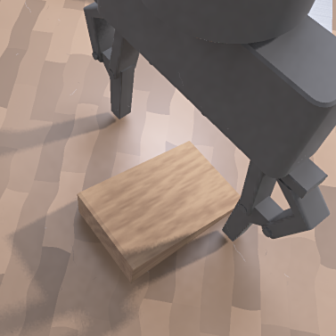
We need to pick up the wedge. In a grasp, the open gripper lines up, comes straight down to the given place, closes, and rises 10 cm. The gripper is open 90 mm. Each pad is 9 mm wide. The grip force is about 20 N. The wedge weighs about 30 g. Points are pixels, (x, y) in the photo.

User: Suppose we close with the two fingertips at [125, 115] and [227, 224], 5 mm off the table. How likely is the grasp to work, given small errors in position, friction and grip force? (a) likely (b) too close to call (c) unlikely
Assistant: b
